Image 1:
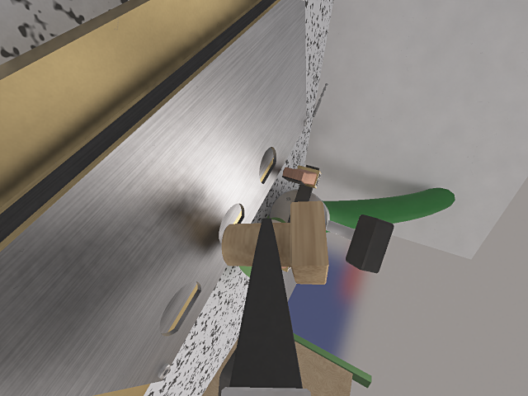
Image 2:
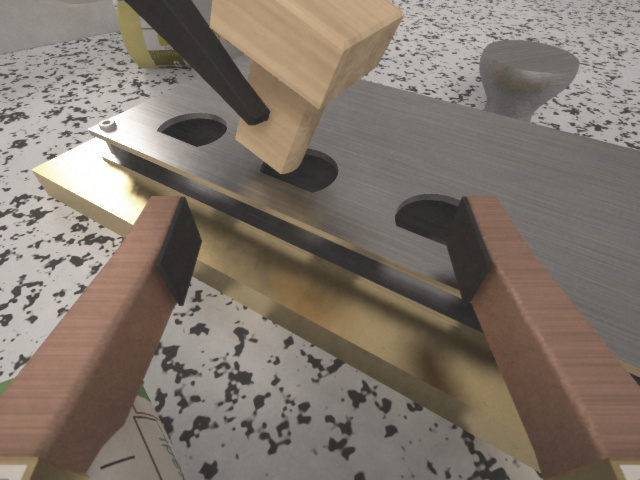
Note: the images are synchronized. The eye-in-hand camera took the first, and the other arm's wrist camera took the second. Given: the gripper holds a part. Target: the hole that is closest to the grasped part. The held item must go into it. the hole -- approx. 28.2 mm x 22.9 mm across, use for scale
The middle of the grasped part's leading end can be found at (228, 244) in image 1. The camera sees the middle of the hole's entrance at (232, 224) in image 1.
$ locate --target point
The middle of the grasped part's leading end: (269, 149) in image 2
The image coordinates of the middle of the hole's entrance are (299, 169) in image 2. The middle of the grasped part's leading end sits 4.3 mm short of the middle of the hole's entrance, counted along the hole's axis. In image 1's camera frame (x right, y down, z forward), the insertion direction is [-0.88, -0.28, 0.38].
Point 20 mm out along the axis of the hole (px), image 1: (260, 235)
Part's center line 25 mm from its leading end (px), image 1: (269, 244)
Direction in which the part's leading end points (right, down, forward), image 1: [-0.98, 0.05, 0.20]
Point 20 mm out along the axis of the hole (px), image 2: (297, 117)
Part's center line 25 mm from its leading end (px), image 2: (287, 92)
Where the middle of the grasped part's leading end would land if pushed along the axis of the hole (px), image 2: (270, 160)
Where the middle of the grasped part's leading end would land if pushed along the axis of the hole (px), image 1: (223, 241)
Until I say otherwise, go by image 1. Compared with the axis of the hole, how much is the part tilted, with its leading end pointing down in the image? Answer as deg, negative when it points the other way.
21.3
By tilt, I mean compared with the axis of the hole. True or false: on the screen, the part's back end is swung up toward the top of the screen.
True
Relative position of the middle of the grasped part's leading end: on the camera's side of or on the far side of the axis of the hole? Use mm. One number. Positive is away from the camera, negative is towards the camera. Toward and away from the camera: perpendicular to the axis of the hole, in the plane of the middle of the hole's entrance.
-2.7
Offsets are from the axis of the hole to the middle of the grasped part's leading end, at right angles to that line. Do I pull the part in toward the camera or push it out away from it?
Push it out away from the camera, 2.7 mm.
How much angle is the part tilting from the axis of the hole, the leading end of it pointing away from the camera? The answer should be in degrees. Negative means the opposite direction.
-5.1
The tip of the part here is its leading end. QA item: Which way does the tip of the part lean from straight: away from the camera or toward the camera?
The tip leans 5.1° toward the camera.
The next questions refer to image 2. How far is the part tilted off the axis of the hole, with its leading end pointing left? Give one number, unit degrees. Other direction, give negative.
18.0
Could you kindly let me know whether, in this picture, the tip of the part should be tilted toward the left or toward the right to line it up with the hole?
The tip should be tilted toward the right.
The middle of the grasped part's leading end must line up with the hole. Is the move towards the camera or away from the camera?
Towards
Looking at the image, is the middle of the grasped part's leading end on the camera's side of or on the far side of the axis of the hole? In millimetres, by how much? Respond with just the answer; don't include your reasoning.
6.9 mm to the far side
